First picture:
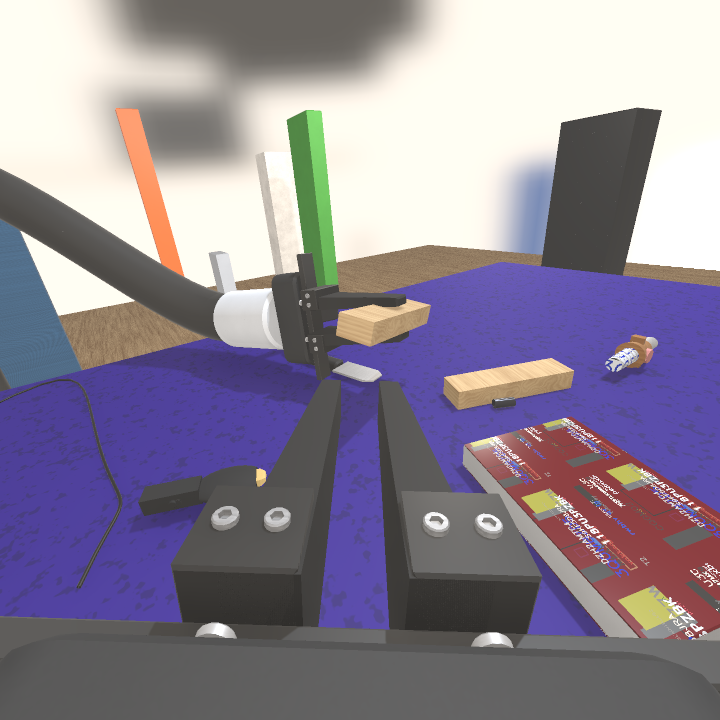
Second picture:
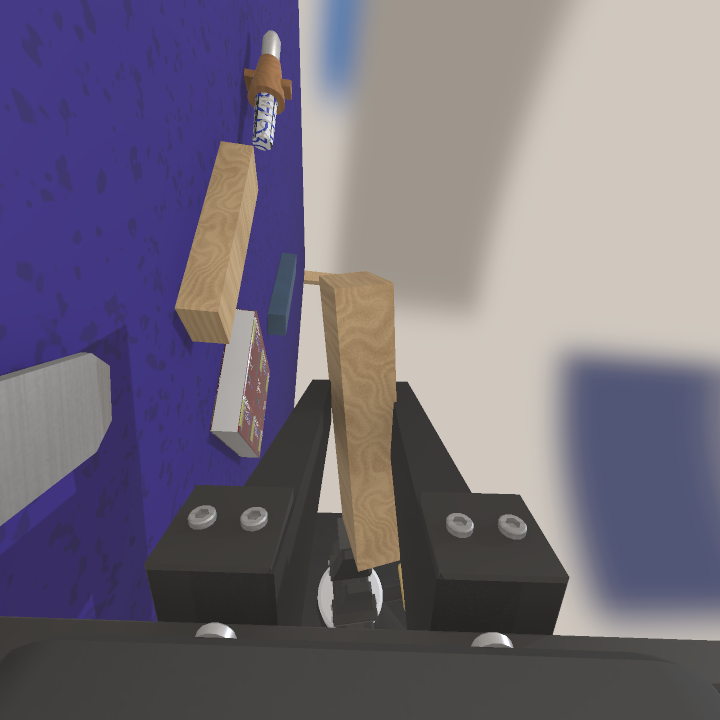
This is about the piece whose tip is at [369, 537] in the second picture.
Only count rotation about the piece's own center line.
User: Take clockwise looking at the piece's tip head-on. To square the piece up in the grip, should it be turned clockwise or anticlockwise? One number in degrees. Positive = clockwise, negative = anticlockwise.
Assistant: -15
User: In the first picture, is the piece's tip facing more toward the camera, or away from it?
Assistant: Toward
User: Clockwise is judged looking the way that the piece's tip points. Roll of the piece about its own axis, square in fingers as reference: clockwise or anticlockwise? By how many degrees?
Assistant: 15° anticlockwise
